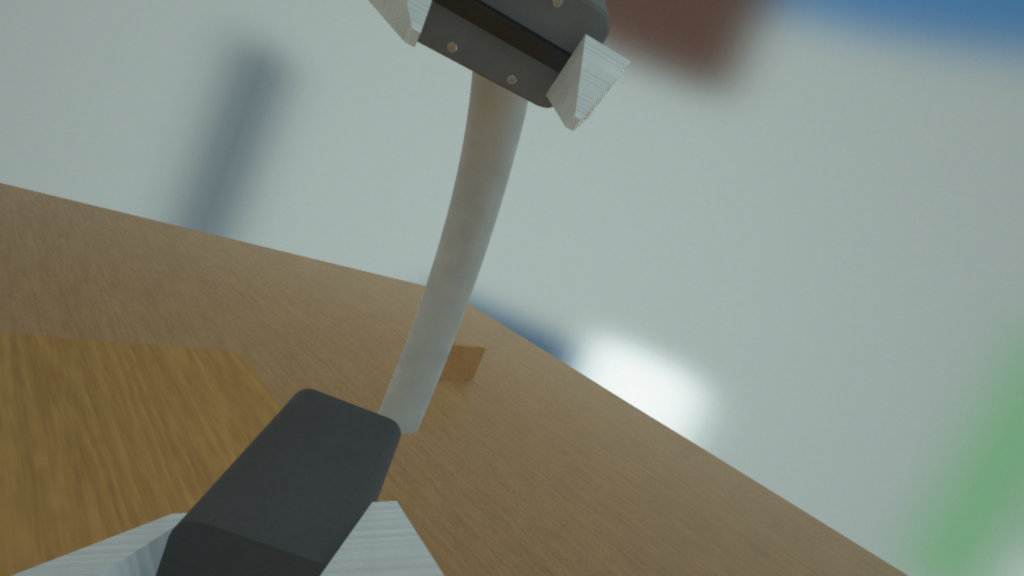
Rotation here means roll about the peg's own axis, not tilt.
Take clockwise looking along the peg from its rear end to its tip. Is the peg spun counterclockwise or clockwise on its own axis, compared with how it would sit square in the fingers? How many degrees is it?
clockwise, 27°
